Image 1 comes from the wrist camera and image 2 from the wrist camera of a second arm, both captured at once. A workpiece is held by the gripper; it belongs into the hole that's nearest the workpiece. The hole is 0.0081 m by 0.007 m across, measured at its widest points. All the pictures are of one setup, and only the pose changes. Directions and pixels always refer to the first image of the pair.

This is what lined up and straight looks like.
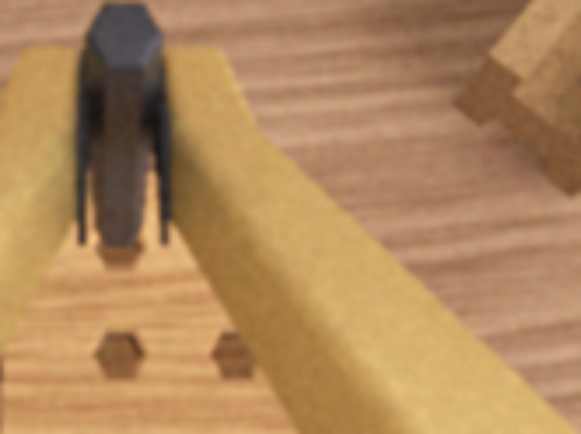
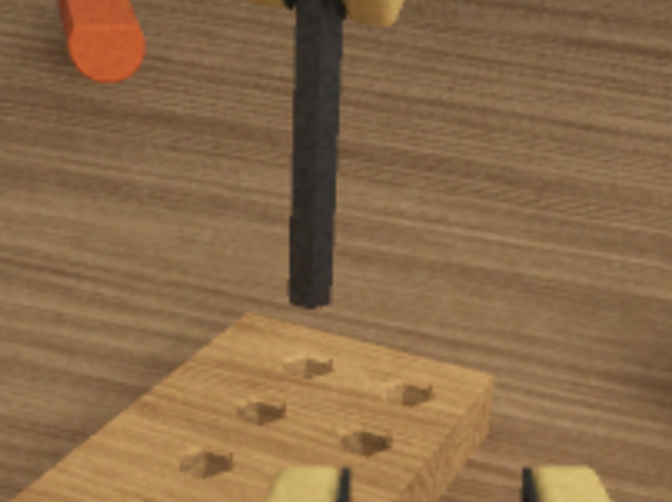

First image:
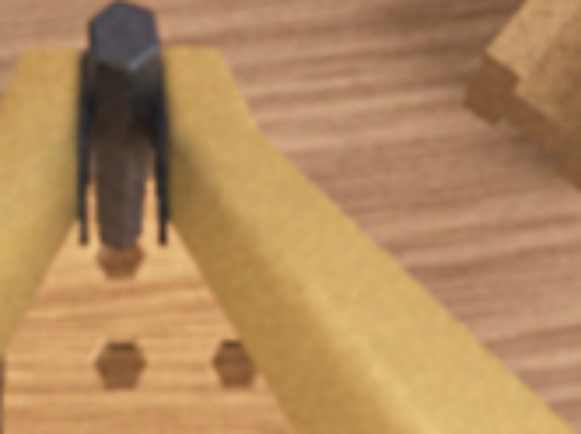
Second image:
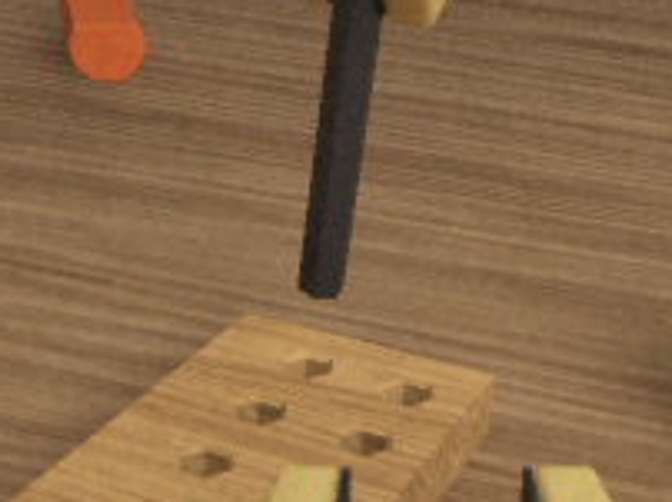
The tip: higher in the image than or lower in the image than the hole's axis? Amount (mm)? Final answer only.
Higher, 1.1 mm
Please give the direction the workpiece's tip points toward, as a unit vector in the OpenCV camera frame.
[0.00, 0.41, 0.91]

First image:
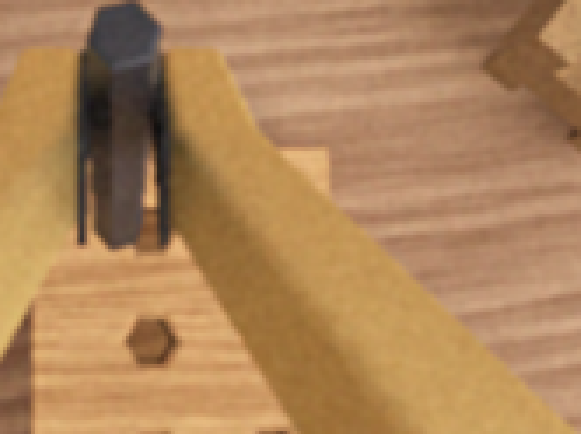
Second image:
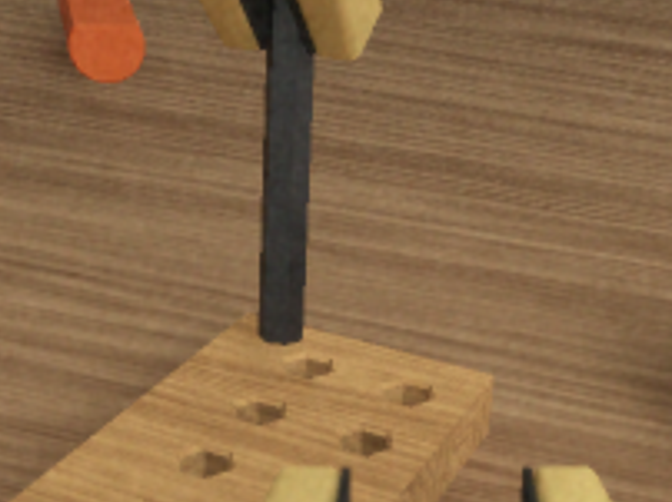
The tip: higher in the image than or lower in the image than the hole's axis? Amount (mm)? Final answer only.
Lower, 0.2 mm
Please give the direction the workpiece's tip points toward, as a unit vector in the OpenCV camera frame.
[0.00, 0.41, 0.91]

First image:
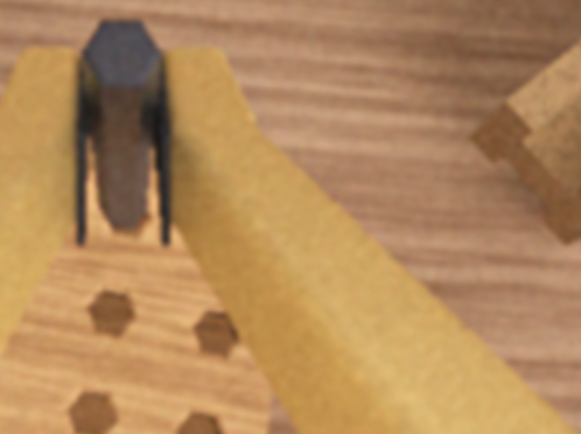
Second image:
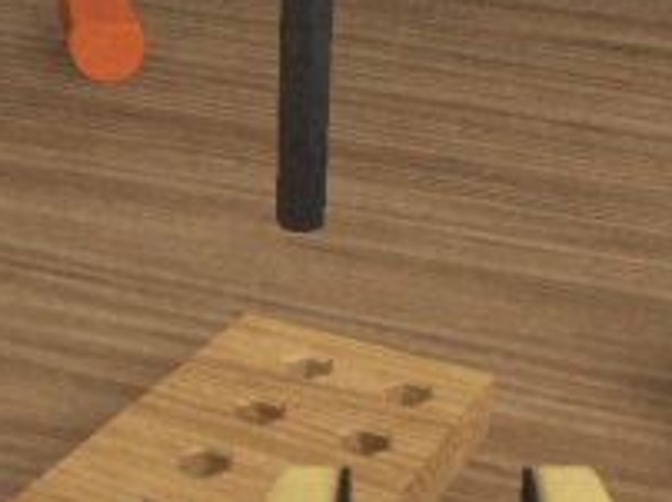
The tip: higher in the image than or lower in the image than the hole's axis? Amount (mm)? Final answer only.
Lower, 4.1 mm
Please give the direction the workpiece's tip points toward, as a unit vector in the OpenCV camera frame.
[0.01, 0.35, 0.94]

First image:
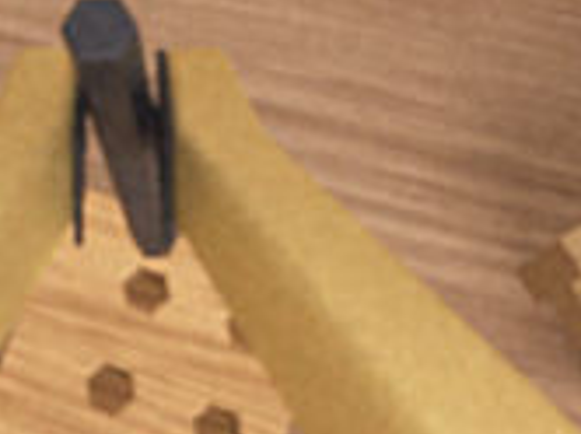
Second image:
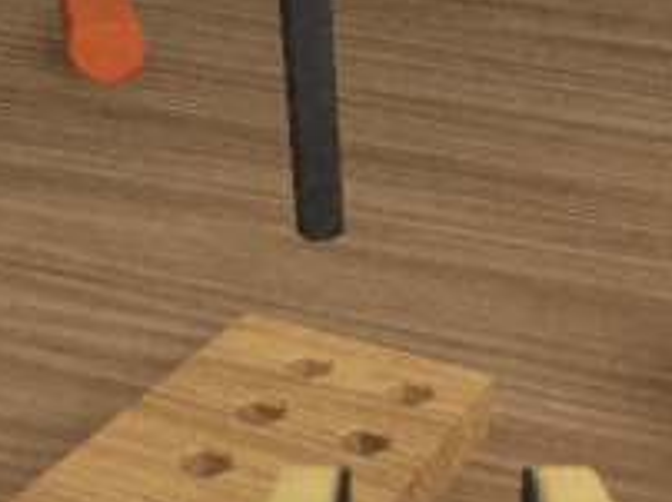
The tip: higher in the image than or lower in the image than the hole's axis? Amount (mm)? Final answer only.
Higher, 3.5 mm
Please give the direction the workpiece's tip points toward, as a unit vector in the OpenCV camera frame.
[0.10, 0.43, 0.90]

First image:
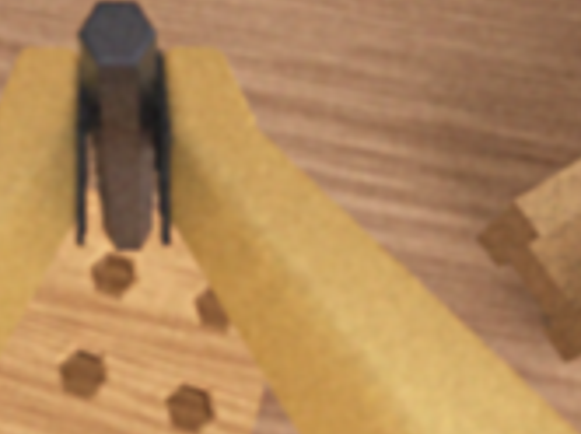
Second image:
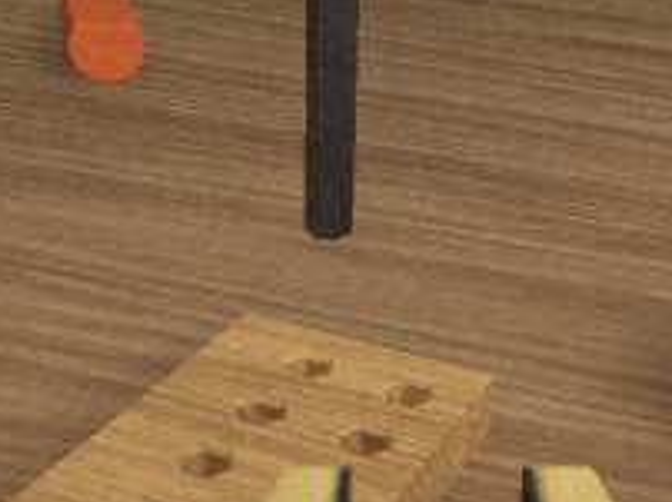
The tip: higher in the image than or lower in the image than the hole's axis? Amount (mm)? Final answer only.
Higher, 1.6 mm
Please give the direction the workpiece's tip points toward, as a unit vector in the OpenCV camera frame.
[0.03, 0.41, 0.91]
